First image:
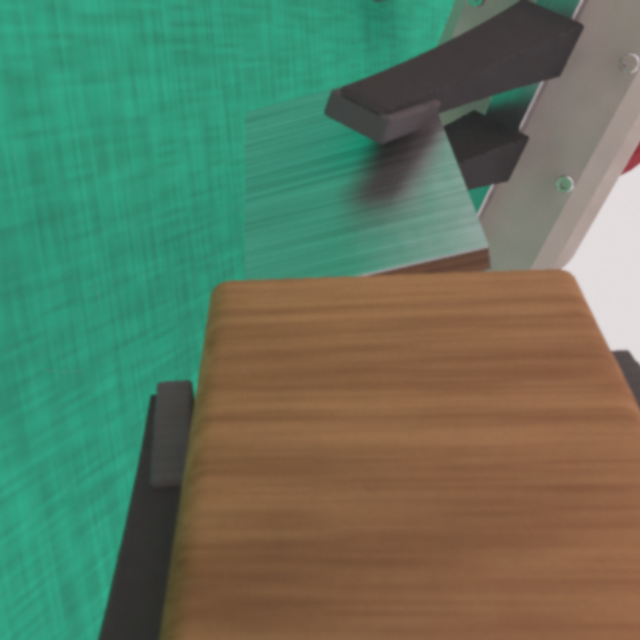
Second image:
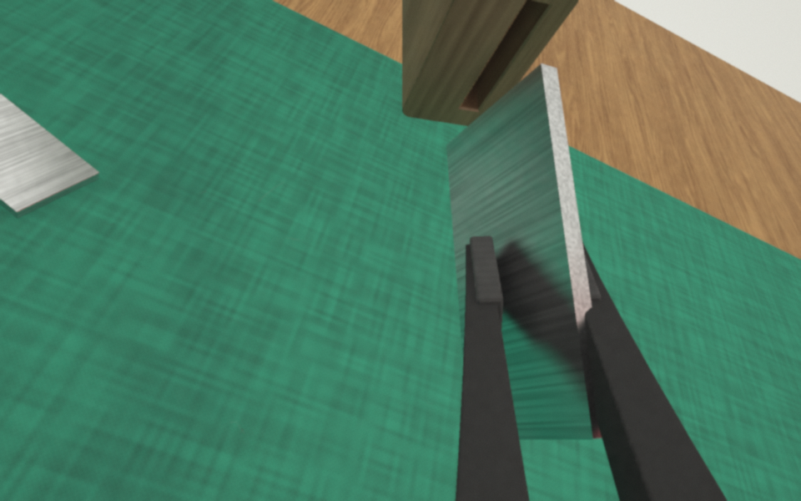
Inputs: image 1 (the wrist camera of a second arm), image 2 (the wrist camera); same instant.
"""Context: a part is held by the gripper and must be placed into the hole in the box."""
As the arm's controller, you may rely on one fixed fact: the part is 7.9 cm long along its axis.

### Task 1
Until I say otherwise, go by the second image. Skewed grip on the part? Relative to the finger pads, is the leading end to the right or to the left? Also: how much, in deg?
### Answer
left, 2°

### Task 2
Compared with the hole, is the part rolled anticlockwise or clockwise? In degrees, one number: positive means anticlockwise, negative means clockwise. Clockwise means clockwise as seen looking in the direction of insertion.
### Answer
-12

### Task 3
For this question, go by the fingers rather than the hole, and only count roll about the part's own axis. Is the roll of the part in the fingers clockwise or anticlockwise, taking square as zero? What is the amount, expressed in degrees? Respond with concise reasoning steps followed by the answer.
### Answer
Across its leading end, its midline runs from (487, 108) to (502, 111)
Square in the fingers, that would run from (486, 110) to (504, 109)
So it's rolled about 31° clockwise
=> clockwise, 31°

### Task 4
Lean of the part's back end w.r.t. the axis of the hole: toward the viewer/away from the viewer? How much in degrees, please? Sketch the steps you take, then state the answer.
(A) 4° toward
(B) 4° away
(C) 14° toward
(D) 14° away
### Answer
Leading end at (495, 110)
50 mm back along its center line: (515, 303)
If it were straight, that would be at (507, 301)
The difference has a component of 3.5 px away from the viewer
At about 1.14 px/mm, that's 3.5 / 1.14 = 3.1 mm
Its back end leans asin(3.1 / 50) = 4° that way, so its leading end points toward the viewer
=> B

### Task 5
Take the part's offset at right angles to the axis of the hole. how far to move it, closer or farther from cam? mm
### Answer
closer, 3.9 mm

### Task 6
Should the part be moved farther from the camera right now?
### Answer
No

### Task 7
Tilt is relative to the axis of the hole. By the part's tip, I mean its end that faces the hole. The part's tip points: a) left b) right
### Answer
a

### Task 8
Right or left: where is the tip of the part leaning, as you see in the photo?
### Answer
left

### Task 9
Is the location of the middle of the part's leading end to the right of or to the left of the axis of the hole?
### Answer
left
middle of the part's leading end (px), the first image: (365, 286)
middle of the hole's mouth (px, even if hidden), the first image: (397, 320)
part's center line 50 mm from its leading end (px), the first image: (342, 153)
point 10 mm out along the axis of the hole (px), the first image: (392, 288)
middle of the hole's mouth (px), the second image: (499, 63)
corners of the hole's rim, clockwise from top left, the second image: (527, 1), (549, 6), (478, 111), (460, 108)
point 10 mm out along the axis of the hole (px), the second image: (501, 96)
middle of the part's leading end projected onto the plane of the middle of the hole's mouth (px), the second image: (492, 74)
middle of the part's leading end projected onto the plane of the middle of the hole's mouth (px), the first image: (369, 321)
